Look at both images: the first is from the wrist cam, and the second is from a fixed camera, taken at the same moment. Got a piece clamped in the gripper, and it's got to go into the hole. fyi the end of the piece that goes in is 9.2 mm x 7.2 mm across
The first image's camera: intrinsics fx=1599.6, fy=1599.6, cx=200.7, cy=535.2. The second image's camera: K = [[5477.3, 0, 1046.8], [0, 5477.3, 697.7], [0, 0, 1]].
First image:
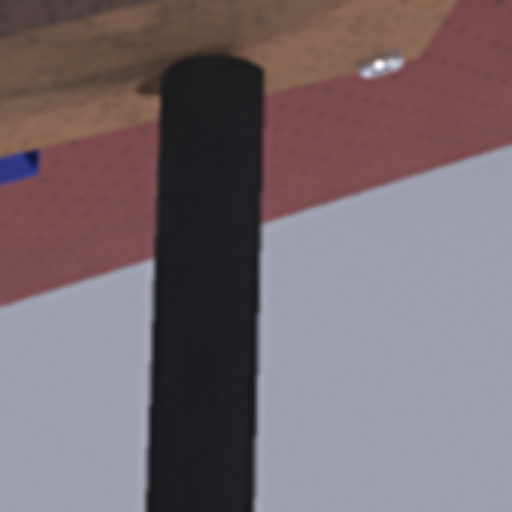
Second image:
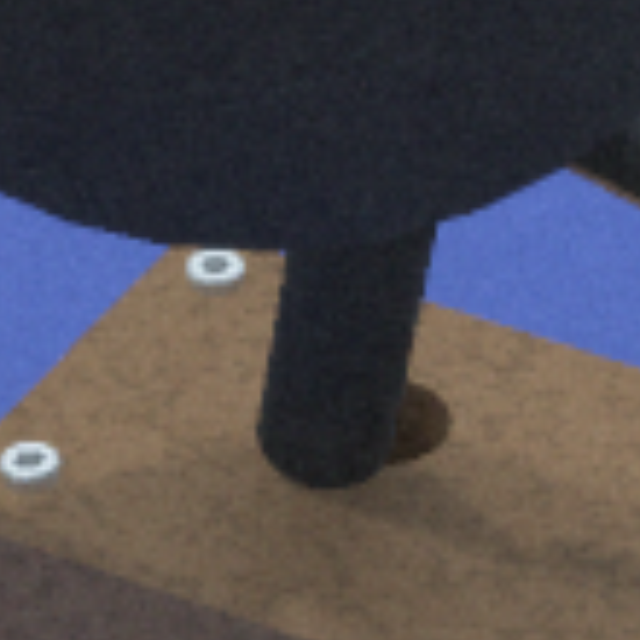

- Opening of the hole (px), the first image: (189, 78)
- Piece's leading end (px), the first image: (216, 77)
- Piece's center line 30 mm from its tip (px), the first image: (205, 435)
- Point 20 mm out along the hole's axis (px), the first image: (245, 308)
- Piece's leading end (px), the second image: (324, 435)
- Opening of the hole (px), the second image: (382, 421)
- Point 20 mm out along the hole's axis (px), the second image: (373, 181)
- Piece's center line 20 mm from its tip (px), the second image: (356, 262)
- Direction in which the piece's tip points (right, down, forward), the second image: [-0.21, 0.51, 0.83]
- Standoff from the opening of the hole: 2 mm
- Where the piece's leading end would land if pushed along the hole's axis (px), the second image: (325, 453)
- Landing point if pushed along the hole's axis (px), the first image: (211, 58)

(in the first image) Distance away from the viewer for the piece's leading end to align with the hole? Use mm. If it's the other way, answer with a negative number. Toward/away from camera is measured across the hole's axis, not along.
5

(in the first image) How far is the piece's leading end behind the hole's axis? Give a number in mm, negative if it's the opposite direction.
-5

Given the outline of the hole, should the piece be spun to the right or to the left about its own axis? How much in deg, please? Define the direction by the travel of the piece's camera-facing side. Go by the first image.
Left, 24.7 degrees

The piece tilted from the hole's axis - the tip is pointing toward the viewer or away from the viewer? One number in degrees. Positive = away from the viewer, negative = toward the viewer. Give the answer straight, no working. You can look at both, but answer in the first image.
13.1

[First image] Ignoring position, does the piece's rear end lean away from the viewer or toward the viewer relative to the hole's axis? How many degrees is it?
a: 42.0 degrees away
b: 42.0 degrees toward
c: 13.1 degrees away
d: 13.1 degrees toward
d
